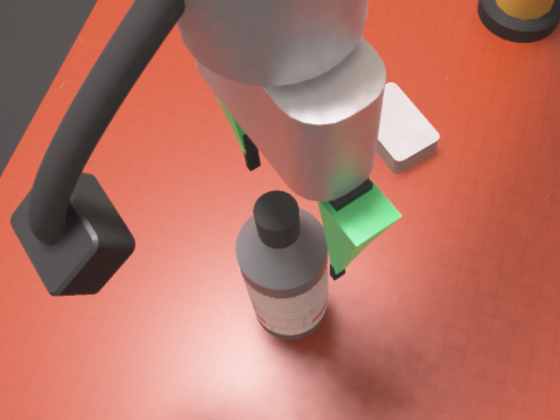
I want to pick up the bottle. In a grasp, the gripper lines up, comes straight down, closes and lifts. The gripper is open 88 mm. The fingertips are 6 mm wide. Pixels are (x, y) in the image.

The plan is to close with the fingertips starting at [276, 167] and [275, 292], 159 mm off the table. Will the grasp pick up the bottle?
Yes.
